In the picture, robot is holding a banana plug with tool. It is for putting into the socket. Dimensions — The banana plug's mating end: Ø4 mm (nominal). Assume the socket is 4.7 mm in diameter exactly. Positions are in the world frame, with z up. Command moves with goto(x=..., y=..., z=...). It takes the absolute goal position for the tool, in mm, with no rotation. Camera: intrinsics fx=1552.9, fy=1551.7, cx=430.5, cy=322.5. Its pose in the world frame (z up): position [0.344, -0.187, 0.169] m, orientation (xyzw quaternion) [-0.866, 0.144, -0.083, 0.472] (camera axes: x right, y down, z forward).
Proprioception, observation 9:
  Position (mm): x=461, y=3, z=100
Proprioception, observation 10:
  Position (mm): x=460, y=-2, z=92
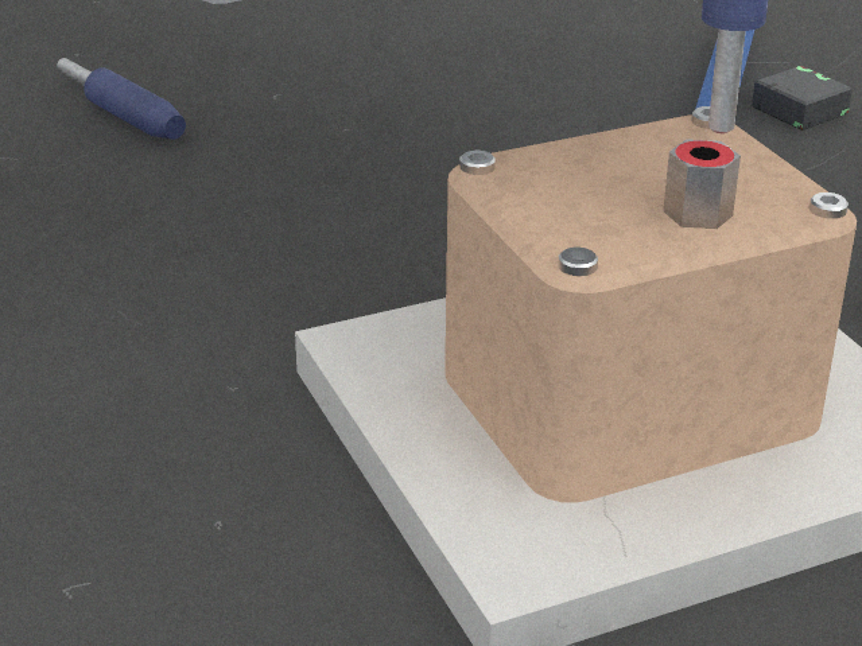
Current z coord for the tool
92 mm
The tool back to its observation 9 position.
goto(x=461, y=3, z=100)
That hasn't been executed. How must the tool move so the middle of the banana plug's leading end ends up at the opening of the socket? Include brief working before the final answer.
Now at x=460, y=-2, z=92
Move by x=-2, y=0, z=-4
x: 460 - 2 = 458
y: -2 + 0 = -2
z: 92 - 4 = 88
So: goto(x=458, y=-2, z=88)
